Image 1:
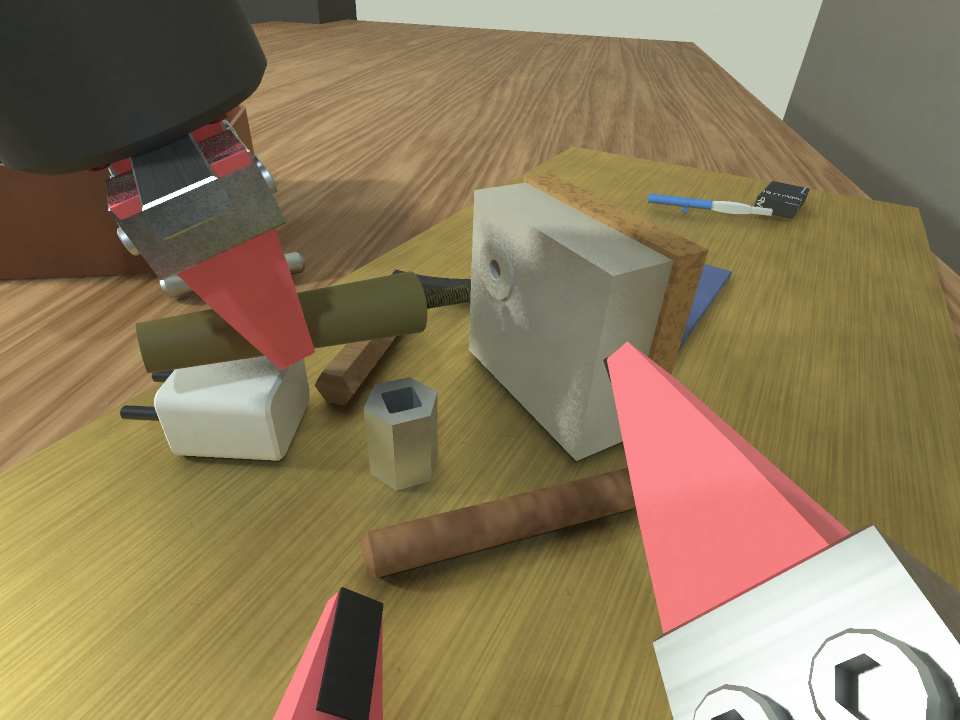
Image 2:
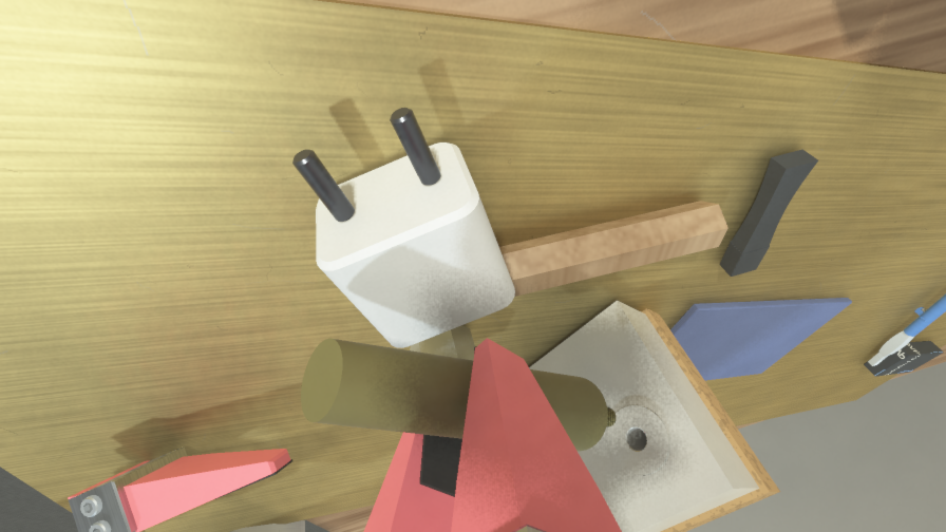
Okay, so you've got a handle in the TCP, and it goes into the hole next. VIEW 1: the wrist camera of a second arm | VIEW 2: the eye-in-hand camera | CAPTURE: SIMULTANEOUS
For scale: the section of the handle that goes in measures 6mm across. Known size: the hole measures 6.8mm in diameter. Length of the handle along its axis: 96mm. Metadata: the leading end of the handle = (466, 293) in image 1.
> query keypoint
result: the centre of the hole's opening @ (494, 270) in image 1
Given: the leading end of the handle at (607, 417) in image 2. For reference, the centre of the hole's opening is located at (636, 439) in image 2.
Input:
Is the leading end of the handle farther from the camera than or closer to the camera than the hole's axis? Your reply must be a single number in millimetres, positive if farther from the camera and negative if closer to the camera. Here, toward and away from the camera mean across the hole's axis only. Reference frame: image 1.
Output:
3.2
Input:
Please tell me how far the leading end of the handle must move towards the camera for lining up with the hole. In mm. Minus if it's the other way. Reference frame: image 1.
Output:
3.2
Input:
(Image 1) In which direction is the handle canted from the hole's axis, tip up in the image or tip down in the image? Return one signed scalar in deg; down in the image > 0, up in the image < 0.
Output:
3
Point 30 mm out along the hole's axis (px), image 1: (414, 288)
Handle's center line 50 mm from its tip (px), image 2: (503, 403)
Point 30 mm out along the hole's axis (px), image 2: (581, 432)
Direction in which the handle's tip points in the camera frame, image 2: [0.70, 0.29, 0.65]
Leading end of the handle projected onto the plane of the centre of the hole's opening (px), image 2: (626, 420)
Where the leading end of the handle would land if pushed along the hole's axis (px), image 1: (493, 286)
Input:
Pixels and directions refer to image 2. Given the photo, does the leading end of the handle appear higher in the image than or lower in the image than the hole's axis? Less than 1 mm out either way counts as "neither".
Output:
Higher
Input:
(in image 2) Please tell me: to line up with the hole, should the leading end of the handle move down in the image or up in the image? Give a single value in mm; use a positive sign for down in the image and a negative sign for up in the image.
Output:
5.3
